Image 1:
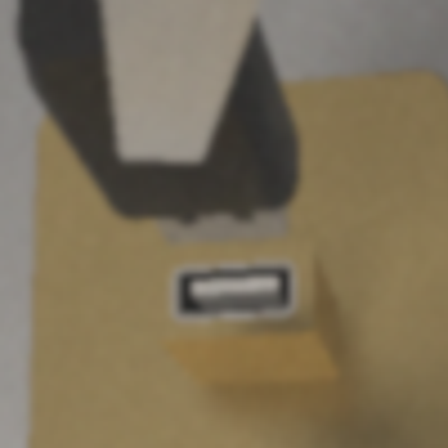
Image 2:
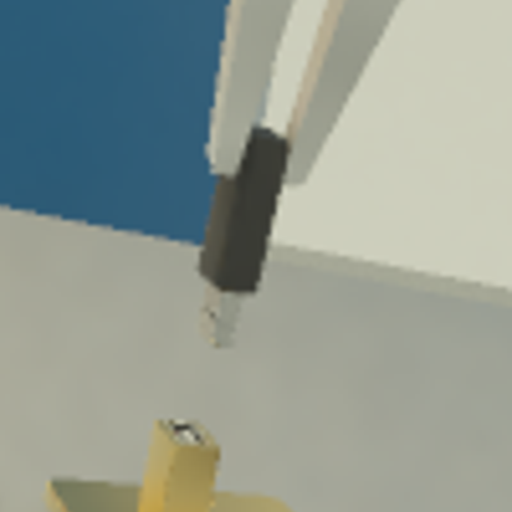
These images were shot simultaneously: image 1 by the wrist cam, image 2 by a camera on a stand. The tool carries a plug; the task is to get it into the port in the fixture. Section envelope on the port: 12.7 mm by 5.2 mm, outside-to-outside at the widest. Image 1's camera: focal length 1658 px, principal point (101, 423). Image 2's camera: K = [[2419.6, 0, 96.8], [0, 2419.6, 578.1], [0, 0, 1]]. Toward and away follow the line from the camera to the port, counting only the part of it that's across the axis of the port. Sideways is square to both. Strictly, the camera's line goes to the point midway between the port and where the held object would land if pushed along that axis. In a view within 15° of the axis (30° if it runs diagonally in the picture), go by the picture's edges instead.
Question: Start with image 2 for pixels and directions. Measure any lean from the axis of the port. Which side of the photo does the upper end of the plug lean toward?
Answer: The right.
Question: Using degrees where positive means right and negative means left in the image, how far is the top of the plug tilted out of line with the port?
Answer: 2.8°
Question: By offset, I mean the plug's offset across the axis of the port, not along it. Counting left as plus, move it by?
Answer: 2 mm
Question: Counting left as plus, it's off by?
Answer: -2 mm
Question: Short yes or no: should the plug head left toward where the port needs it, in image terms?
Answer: Yes
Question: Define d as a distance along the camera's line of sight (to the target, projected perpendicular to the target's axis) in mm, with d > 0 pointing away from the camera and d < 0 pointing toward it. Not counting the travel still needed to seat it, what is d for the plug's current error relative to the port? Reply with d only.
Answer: -3
